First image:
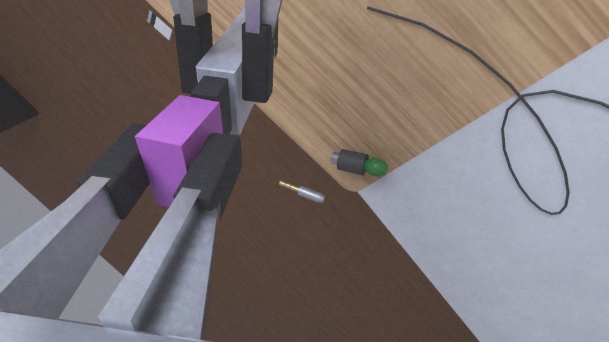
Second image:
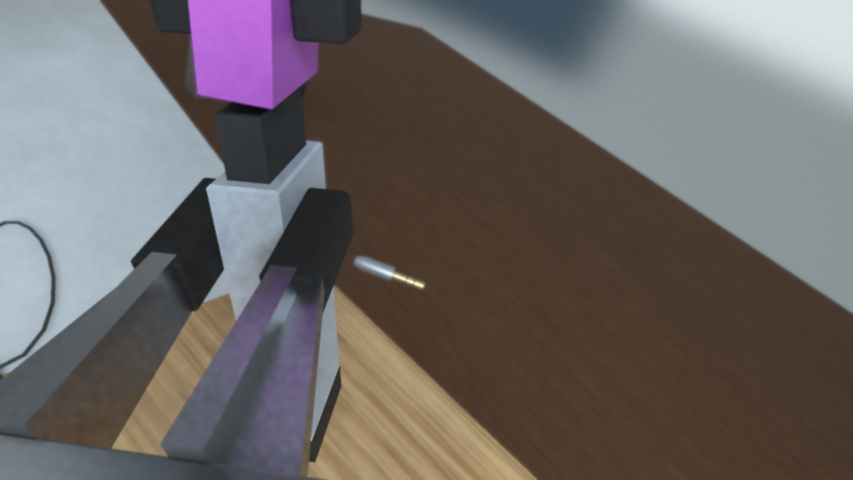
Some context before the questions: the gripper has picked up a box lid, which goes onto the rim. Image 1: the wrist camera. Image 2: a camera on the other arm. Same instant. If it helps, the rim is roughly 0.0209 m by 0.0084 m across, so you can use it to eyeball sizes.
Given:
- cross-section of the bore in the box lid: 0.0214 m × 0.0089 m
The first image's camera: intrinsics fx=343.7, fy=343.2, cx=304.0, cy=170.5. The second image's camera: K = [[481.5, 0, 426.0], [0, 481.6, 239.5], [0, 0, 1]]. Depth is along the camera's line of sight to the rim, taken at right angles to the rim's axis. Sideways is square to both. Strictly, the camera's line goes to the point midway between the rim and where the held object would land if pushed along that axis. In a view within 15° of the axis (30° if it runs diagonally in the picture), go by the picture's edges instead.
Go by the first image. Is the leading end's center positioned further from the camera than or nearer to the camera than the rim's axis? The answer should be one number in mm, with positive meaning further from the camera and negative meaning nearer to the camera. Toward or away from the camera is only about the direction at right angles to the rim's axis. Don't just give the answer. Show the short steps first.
The first image: leading end at (205, 132), rim at (207, 123)
The second image: leading end at (264, 83), rim at (261, 98)
Let g be the gap along the axis, d the offset away from the first image's camera, and s the offset to the right in the first image
s ≈ 1.0 mm
In the first image it looks 3.0 mm out along the axis: 0.64 g + 0.77 d - 0.01 s = 3.0
In the second image it looks 2.8 mm out along the axis: 0.96 g + 0.16 d + 0.23 s = 2.8
Solving: g = 2.4 mm, d = 2.0 mm
So: 2.0

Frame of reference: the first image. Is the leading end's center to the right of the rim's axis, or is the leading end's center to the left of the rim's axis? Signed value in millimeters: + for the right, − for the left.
1.0

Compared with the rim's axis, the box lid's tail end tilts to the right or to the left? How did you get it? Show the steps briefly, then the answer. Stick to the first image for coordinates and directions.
Leading end at (205, 132)
20 mm back along its center line: (174, 169)
If it were straight, that would be at (182, 171)
The difference has a component of 7.7 px to the left
At about 3.62 px/mm, that's 7.7 / 3.62 = 2.1 mm
Its tail end leans asin(2.1 / 20) = 6° that way, so its leading end points to the right
So: left
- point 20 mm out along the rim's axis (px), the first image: (184, 160)
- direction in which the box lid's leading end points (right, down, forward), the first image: [0.23, -0.63, 0.74]
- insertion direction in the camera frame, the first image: [0.12, -0.65, 0.75]
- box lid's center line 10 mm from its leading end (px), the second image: (263, 28)
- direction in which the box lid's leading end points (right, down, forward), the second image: [-0.16, 0.82, 0.55]
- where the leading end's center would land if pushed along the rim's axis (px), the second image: (266, 95)
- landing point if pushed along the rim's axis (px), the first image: (207, 128)

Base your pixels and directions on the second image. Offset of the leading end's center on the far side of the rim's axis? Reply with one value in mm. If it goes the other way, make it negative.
1.9
